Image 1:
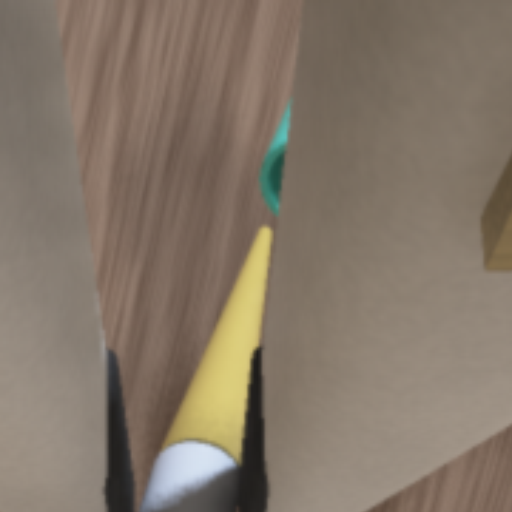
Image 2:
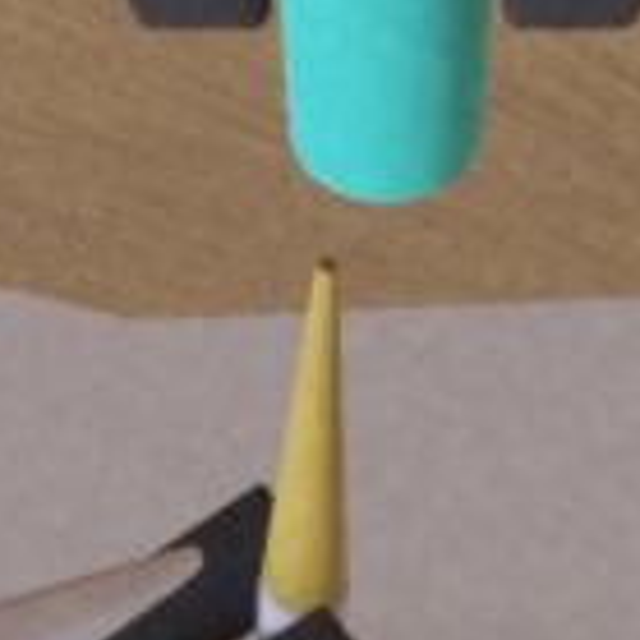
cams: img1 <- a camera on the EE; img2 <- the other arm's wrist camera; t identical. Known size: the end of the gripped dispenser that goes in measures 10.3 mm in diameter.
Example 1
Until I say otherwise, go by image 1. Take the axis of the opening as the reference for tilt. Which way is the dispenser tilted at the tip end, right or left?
Left
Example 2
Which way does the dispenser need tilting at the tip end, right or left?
Right
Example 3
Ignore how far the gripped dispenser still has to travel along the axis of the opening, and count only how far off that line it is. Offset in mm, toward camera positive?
4.4 mm
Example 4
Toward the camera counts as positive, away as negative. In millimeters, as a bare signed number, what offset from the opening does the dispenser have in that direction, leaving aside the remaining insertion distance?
4.4
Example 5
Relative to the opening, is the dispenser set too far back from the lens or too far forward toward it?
Too far forward toward the lens, 4.4 mm.
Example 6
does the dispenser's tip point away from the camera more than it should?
yes
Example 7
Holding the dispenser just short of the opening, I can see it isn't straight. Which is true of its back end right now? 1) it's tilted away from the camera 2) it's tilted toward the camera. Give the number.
2
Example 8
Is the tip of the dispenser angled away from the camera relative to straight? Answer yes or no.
yes
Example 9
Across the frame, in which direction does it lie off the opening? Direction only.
left
